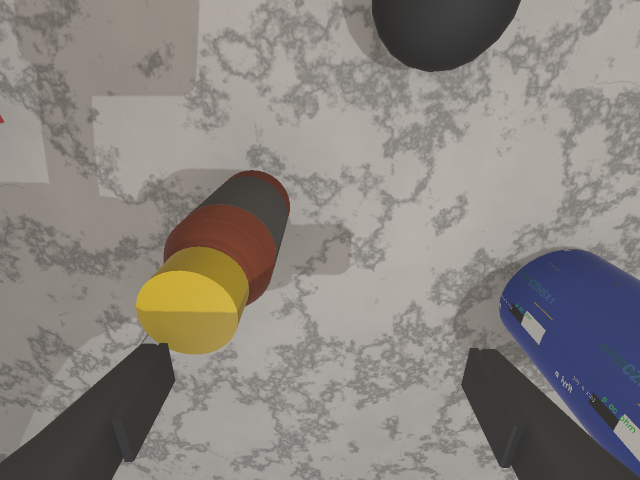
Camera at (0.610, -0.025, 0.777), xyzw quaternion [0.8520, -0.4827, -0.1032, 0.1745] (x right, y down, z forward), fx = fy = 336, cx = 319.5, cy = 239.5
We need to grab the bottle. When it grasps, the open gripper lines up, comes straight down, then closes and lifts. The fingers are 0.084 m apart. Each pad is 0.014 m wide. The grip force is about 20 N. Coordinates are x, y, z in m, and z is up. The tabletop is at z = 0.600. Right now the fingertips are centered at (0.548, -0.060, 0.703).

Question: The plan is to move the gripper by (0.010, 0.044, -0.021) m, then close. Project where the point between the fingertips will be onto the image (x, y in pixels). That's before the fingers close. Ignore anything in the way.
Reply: (212, 233)

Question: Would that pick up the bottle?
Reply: No

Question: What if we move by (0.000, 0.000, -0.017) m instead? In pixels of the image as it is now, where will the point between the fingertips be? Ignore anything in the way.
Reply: (318, 326)

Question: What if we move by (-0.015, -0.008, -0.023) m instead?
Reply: (316, 353)

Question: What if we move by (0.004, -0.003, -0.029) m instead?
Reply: (331, 302)
